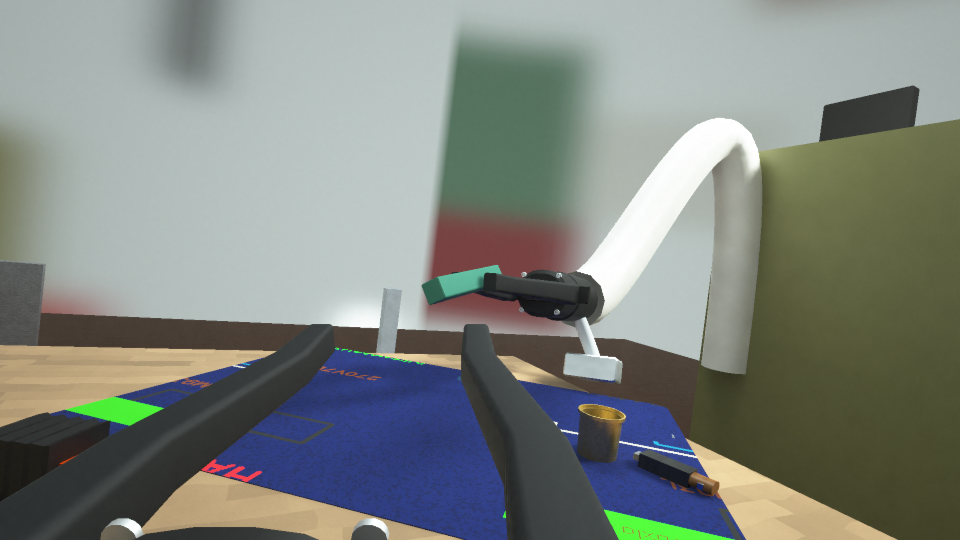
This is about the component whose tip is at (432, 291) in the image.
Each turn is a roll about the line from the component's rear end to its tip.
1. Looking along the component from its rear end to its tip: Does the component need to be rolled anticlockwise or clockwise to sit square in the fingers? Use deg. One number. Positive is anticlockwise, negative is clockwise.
24
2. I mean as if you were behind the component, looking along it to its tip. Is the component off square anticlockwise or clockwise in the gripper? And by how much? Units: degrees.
Clockwise, 24 degrees
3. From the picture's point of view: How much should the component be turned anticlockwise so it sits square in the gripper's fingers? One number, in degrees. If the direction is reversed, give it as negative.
-24
